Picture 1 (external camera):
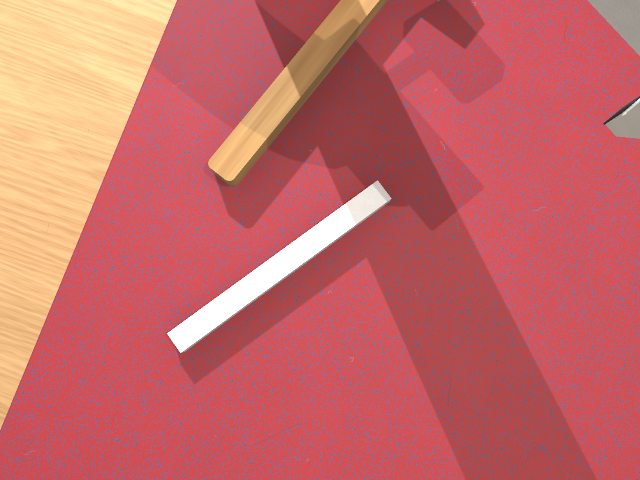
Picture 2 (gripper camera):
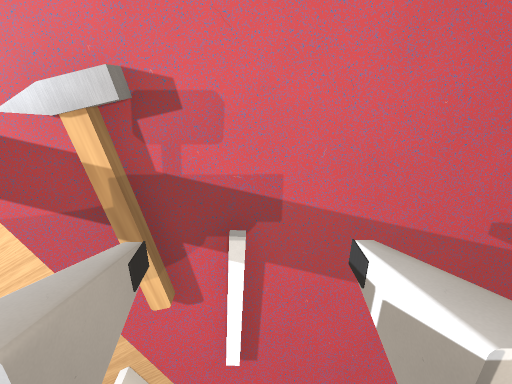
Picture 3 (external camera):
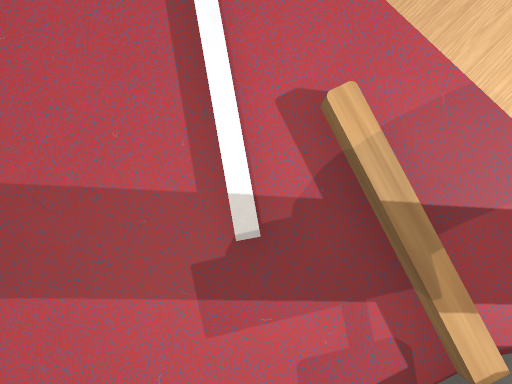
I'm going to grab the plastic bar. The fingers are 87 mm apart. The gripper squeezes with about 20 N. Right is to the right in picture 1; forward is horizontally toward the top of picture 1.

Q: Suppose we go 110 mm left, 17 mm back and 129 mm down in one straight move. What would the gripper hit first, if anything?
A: Nothing
